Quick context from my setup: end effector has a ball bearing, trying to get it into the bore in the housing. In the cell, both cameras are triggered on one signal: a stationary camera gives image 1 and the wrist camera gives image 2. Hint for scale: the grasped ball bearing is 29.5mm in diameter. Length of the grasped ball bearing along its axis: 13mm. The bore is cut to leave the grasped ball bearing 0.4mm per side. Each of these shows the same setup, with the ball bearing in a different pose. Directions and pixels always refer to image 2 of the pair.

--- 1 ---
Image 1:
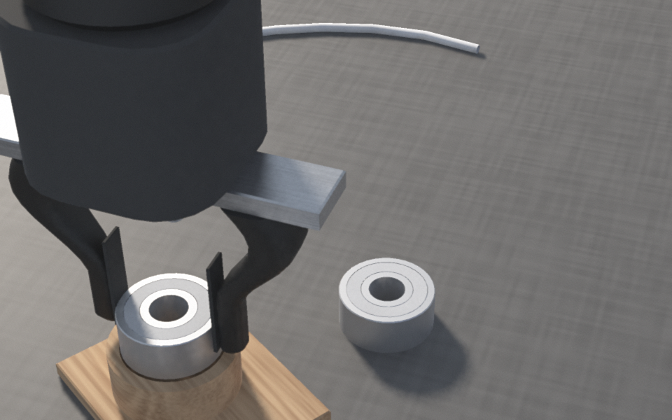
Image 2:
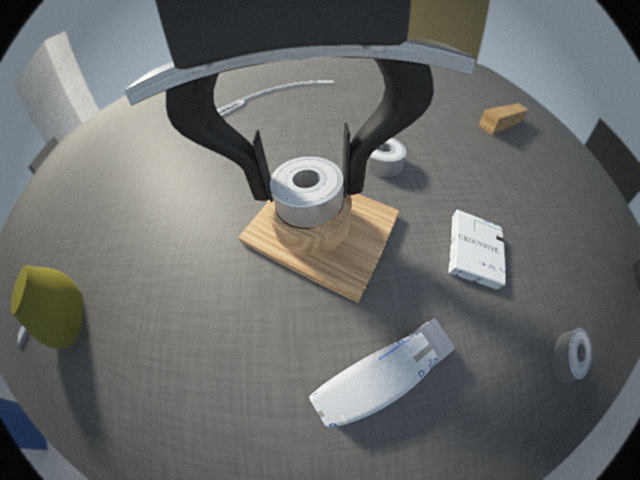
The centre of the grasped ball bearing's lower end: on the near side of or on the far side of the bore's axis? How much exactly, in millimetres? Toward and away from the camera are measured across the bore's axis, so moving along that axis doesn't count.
0 mm
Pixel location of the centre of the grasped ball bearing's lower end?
(308, 200)
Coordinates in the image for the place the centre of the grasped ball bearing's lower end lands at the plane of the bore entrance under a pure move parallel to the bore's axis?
(308, 201)

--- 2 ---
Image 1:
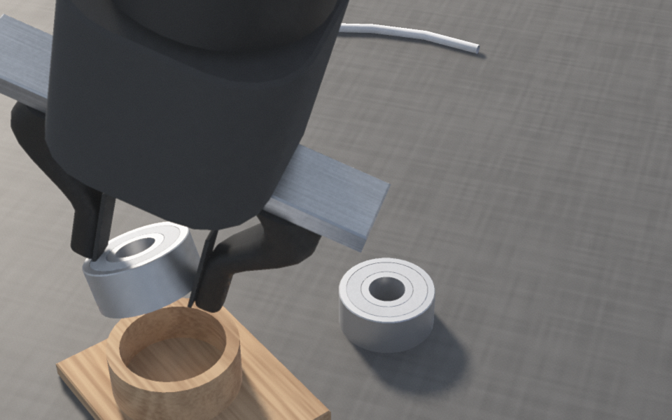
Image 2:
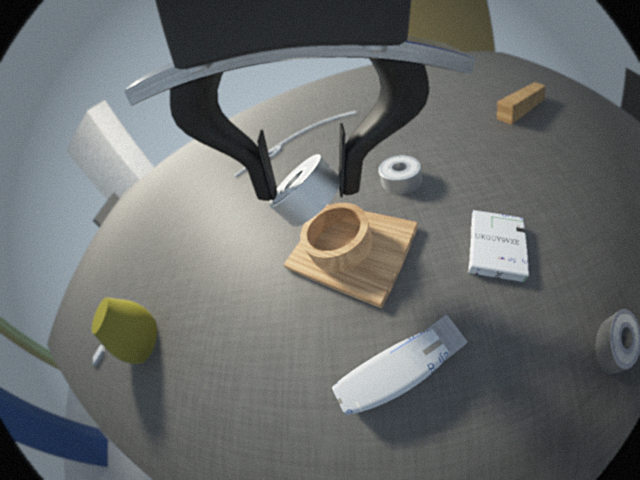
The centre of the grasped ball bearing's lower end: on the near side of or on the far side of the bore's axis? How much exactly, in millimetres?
Near side, 7 mm
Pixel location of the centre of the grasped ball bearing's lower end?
(314, 199)
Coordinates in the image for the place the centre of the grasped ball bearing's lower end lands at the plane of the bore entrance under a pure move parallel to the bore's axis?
(333, 238)

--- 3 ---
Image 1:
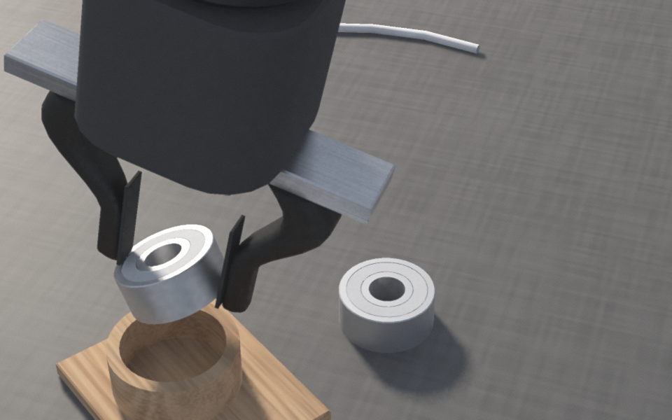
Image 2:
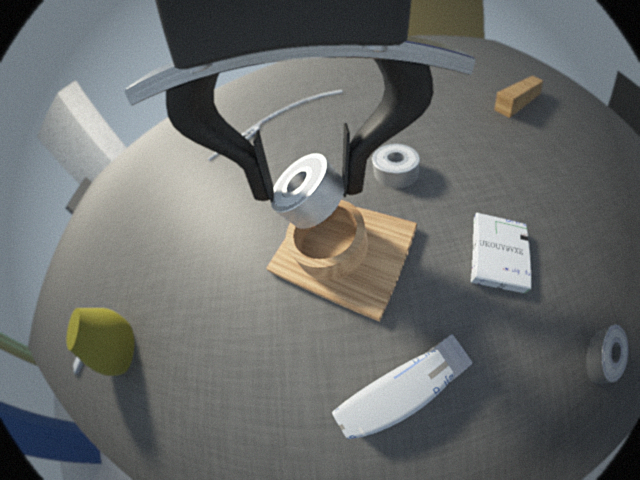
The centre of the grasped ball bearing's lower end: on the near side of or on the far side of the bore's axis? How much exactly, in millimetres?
Far side, 7 mm
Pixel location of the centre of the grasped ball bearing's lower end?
(315, 198)
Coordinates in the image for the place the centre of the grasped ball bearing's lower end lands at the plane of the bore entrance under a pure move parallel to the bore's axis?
(323, 217)

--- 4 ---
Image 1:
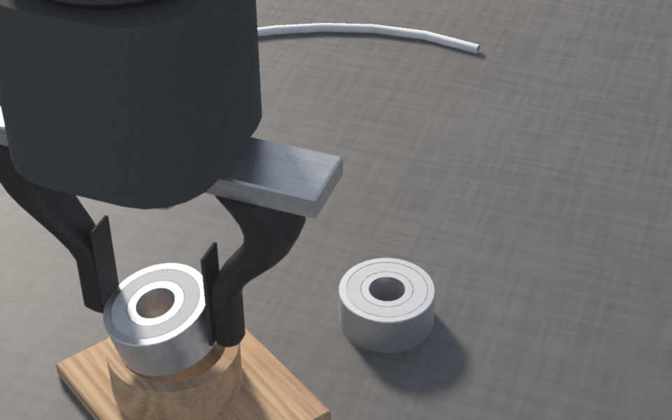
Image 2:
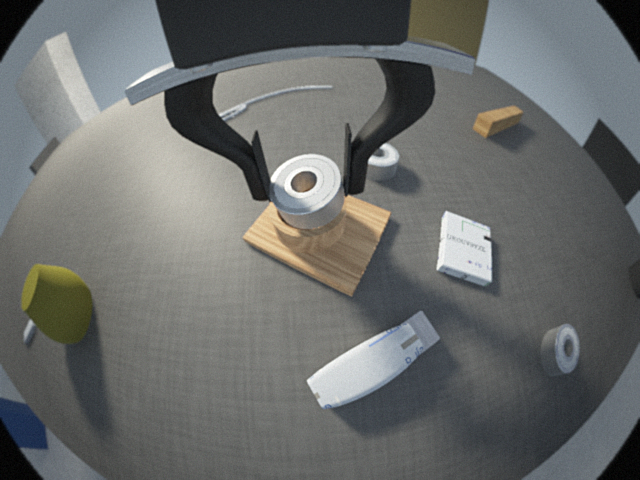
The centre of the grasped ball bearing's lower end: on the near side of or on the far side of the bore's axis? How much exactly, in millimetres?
Near side, 5 mm
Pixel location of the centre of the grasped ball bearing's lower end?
(311, 198)
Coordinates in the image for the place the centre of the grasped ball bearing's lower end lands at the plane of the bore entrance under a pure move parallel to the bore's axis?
(312, 211)
